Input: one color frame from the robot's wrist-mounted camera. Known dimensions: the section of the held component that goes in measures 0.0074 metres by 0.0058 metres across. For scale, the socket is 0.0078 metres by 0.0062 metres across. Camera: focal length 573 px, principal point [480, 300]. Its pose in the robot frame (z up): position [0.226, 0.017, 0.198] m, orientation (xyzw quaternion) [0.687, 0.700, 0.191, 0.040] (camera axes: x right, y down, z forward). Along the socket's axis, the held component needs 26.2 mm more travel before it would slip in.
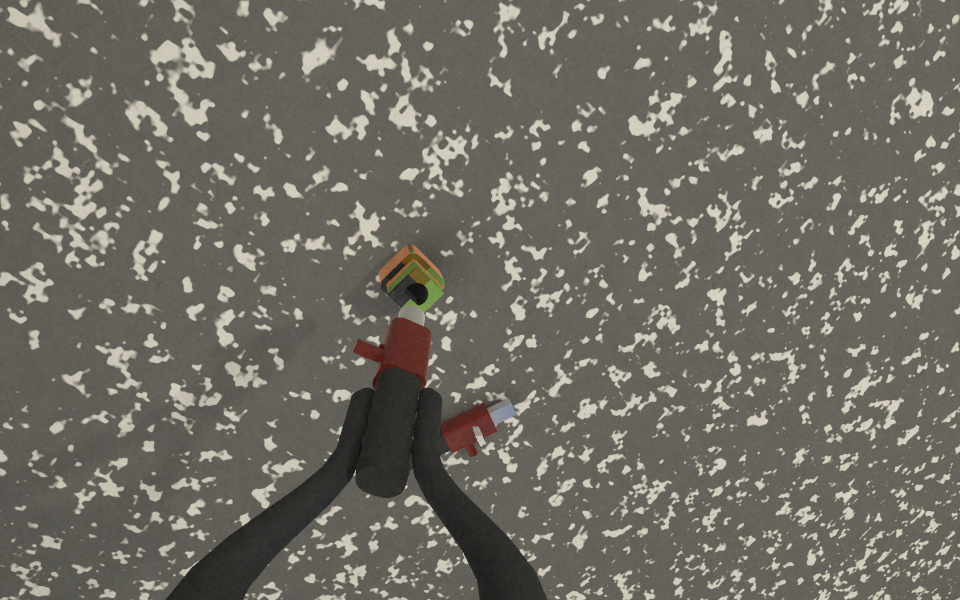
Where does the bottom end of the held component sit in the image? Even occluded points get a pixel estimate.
[411, 316]

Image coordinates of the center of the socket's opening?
[416, 294]

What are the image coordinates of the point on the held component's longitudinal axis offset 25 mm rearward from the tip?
[401, 372]

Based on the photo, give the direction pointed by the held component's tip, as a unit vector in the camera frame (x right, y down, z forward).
[0.00, -0.52, 0.86]

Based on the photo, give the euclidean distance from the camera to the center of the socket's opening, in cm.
18.5 cm

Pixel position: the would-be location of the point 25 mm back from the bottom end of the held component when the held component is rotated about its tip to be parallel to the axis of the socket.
[422, 353]

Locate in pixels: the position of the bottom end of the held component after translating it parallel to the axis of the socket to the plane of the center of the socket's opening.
[403, 287]

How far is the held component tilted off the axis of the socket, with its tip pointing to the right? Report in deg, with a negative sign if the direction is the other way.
14.1

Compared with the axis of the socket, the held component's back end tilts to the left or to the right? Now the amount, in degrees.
14.1° left

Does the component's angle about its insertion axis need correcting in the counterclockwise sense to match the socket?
No.

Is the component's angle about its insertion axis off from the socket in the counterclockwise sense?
Yes.

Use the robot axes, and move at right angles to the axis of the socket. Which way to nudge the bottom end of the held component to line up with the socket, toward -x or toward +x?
+x

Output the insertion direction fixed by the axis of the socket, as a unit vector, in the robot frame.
[0.00, 0.00, -1.00]

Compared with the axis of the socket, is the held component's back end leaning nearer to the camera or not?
no

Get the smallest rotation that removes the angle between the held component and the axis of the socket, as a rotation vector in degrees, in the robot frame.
[-11, -13, 0]

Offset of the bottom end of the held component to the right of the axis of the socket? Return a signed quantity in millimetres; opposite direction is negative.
-3.1

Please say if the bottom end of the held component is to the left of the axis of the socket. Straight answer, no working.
yes

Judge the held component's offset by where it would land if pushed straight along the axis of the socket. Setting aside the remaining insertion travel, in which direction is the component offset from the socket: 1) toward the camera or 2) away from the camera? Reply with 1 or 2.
1
